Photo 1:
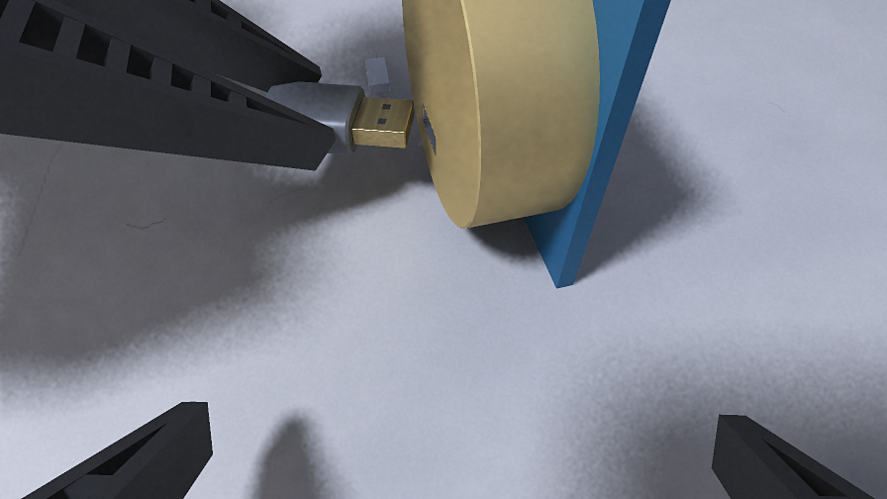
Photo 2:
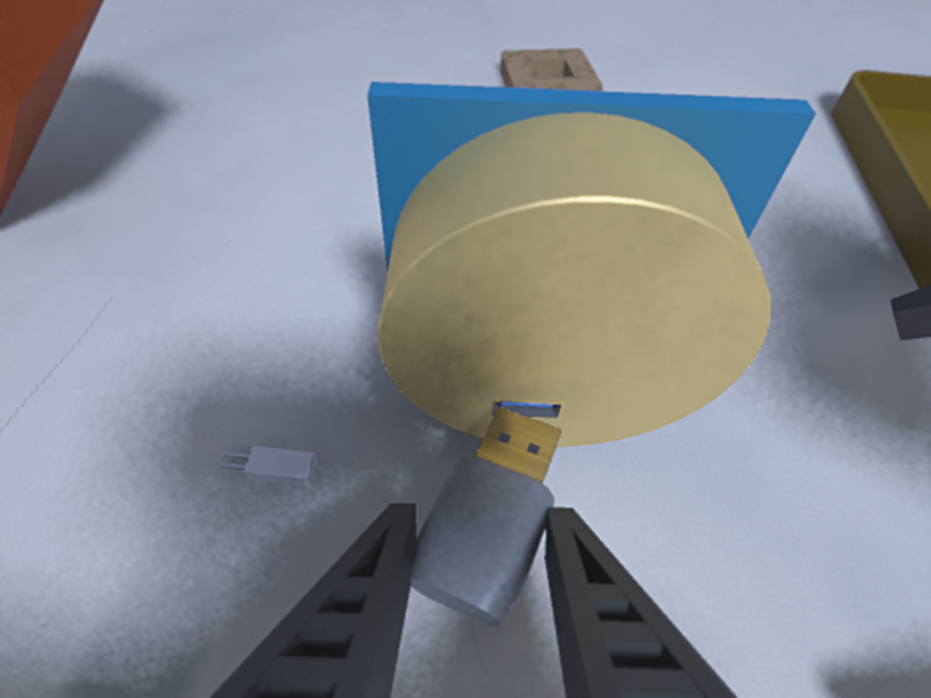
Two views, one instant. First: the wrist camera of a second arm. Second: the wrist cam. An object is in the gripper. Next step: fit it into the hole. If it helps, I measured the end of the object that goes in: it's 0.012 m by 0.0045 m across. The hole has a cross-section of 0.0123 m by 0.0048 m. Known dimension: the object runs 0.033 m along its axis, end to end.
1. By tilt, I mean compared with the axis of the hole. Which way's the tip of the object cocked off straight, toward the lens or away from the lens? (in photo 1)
Toward
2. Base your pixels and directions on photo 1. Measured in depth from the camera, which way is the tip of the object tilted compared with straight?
Toward the camera
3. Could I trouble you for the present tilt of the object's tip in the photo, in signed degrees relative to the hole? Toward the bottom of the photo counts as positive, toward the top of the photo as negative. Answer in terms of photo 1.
+13°
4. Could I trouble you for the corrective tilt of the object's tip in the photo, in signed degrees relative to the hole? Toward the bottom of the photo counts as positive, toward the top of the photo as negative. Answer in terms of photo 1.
-13°
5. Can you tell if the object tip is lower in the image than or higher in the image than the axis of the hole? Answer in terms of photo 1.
Higher
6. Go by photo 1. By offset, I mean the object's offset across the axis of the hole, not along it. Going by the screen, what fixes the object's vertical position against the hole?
Bring it lower
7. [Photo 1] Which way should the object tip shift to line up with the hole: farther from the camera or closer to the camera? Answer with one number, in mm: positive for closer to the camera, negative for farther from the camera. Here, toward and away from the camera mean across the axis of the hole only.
-1.5
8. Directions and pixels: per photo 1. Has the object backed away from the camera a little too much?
No
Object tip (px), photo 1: (409, 123)
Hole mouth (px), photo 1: (429, 129)
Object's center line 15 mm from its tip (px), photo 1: (345, 119)
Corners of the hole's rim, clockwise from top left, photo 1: (422, 104), (435, 138), (435, 154), (423, 120)
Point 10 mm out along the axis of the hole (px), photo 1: (386, 136)
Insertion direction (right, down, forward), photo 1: [0.97, -0.20, 0.16]
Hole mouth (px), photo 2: (527, 409)
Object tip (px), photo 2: (529, 423)
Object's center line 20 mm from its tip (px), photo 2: (486, 523)
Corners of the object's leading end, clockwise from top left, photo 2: (498, 405), (562, 428), (559, 441), (497, 418)
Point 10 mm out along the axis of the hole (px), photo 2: (529, 457)
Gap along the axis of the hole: 4.4 mm
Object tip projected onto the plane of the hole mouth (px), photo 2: (528, 402)
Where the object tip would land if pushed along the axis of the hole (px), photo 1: (429, 120)
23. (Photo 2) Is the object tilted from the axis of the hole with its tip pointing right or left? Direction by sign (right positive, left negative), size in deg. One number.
+22
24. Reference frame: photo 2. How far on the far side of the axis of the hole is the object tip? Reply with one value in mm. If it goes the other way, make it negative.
-2.4
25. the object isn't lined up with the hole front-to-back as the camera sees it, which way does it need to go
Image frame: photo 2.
back, away from the camera
